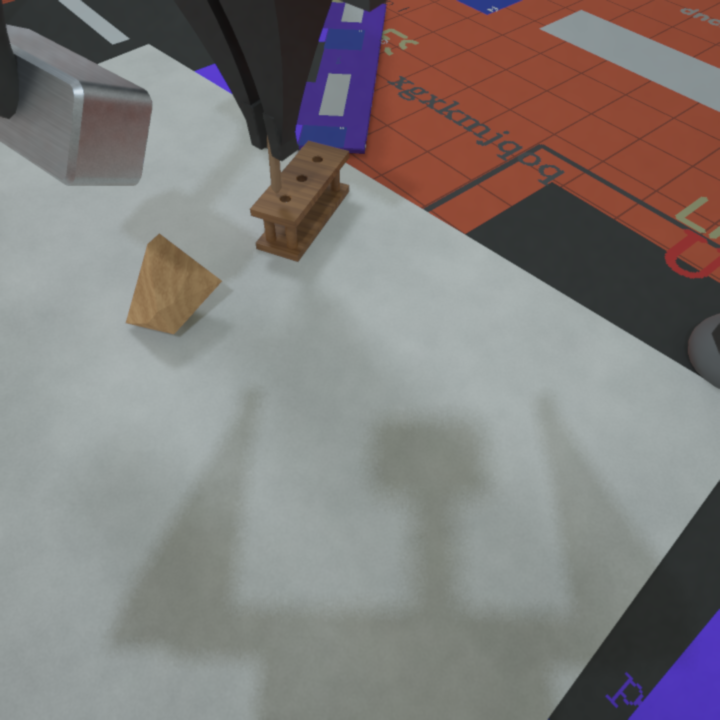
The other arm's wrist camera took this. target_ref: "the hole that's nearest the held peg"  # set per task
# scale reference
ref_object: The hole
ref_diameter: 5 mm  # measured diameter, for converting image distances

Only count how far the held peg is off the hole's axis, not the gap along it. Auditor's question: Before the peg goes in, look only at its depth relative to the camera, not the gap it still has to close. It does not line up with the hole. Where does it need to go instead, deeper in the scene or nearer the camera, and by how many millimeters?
Deeper in the scene, 3 mm
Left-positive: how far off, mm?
3 mm
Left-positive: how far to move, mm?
-3 mm
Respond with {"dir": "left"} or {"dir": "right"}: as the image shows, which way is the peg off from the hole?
{"dir": "left"}
